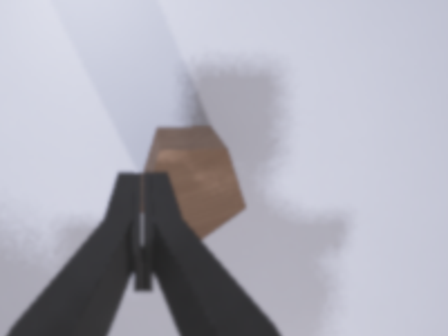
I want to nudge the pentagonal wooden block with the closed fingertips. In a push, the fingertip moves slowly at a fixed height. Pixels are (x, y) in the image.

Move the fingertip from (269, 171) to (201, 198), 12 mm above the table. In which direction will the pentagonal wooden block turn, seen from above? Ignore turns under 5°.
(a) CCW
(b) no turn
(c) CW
c

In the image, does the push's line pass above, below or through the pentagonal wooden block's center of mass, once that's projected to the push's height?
Below it

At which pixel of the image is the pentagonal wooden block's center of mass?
(188, 176)
